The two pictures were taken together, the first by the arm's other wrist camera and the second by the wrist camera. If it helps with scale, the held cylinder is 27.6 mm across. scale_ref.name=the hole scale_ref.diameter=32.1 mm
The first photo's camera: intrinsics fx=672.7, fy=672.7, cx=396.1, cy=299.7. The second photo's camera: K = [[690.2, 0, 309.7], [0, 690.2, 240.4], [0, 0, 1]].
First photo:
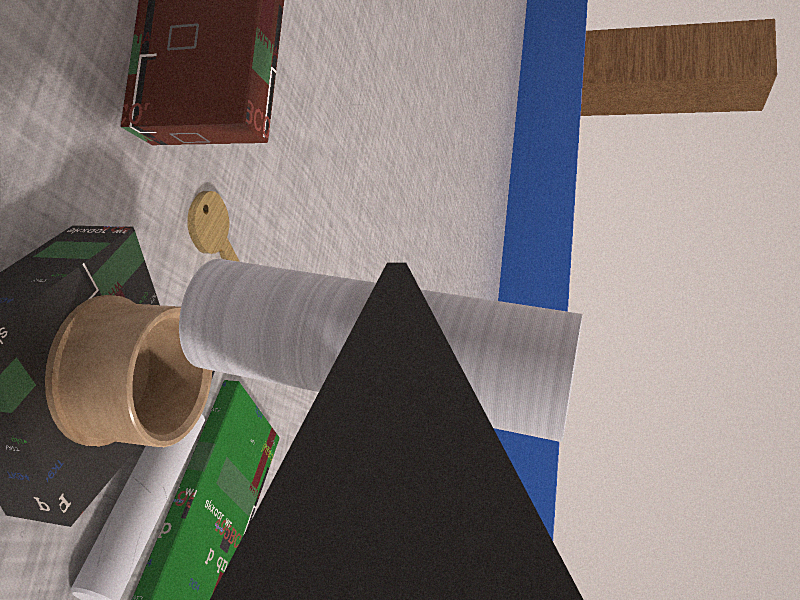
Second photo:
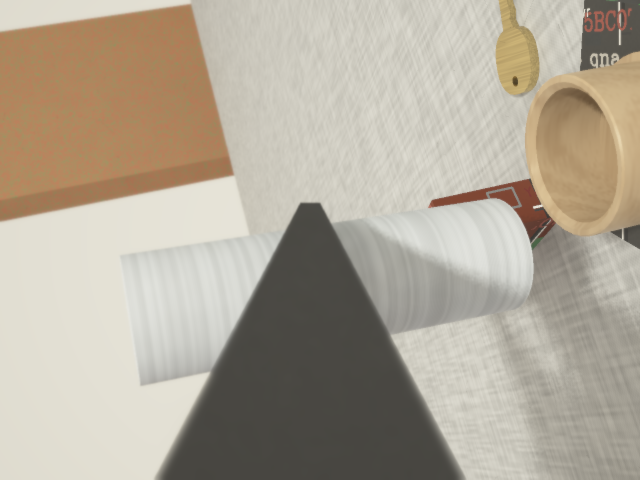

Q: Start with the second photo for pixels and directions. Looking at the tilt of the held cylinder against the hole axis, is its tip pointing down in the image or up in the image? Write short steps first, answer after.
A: Tip at (499, 254)
50 mm back along its center line: (304, 289)
If it were straight, that would be at (302, 301)
The difference has a component of 12.6 px up in the image
At about 4.42 px/mm, that's 12.6 / 4.42 = 2.9 mm
Its tail end leans asin(2.9 / 50) = 3° that way, so its tip points down in the image
=> Down
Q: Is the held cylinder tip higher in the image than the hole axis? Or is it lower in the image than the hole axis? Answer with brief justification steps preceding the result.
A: Tip at (499, 254), hole at (568, 157)
Gap along the axis ≈ 17.7 mm
Pushed straight in, it lands at (563, 239)
Its miss has a component of 78.5 px down in the image
Scale that way ≈ 4.13 px/mm
Offset = 78.5 / 4.13 = 19.0 mm
=> Lower
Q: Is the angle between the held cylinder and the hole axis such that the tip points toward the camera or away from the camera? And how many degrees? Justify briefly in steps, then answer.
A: If it were straight, the held cylinder would be seen about 64° from end-on
It's seen about 59° from end-on
Its tail end leans 64 - 59 = 5° toward the camera, so its tip points away from the camera
=> Away, 5 degrees
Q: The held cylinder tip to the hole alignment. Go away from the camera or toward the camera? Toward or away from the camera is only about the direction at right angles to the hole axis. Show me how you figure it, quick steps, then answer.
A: The second photo: tip at (499, 254), hole at (568, 157)
The first photo: tip at (212, 313), hole at (174, 376)
Let g be the gap along the axis, d the offset away from the second photo's camera, and s the offset downward in the second photo
s ≈ 19.0 mm
In the second photo it looks 19.7 mm out along the axis: 0.84 g + 0.54 d - 0.04 s = 19.7
In the first photo it looks -16.4 mm across the axis (down is positive): -0.93 d - 0.37 s = -16.4
Solving: g = 17.9 mm, d = 10.1 mm
=> Toward
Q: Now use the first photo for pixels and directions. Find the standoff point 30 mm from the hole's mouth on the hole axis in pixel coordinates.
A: (273, 385)
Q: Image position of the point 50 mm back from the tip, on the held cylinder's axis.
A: (402, 347)
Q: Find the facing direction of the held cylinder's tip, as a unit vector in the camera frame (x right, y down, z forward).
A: [-0.95, -0.15, 0.28]
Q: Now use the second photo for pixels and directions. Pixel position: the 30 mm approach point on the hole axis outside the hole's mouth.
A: (451, 182)
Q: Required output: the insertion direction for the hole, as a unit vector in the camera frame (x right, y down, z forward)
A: [0.96, -0.21, 0.20]
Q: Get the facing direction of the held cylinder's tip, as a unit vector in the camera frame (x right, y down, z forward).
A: [0.95, -0.15, 0.28]
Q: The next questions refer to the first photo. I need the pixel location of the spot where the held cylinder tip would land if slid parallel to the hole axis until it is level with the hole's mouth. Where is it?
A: (151, 309)
